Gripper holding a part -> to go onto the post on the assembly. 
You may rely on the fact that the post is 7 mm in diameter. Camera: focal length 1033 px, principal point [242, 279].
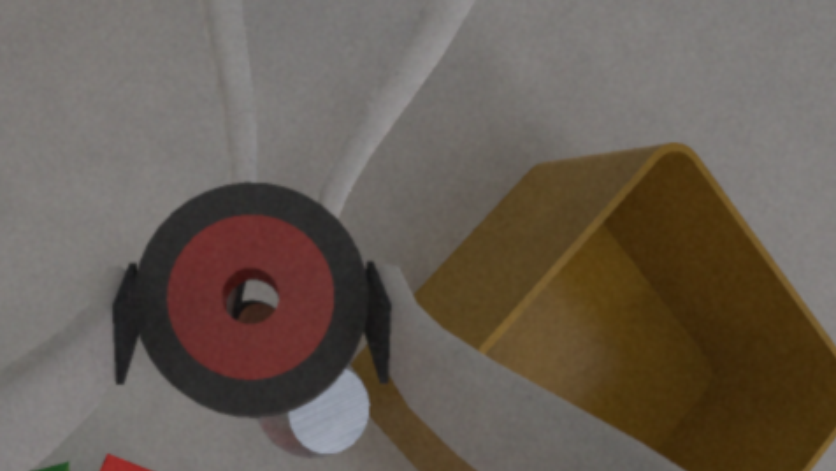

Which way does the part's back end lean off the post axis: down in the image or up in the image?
up
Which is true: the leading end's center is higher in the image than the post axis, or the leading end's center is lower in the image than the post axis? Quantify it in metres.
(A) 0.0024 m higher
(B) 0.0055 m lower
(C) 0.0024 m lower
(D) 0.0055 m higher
A
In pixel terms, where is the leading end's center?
[253, 306]
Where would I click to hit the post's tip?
[259, 326]
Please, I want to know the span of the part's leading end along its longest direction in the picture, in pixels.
221
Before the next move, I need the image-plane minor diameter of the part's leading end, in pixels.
217
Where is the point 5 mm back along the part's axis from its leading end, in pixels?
[251, 301]
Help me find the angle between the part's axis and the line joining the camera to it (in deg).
9.5
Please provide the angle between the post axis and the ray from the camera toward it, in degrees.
4.0
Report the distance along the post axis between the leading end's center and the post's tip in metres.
Can't tell exactly when looking along the axis: roughly 0.0000 to 0.0090 m. A look from the side would settle it.
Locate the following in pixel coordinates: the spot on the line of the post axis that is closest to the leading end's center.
[261, 323]
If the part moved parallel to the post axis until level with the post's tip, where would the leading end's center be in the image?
[251, 310]
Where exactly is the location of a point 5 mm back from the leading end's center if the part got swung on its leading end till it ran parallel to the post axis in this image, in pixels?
[254, 304]
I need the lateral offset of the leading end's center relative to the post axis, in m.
0.0028
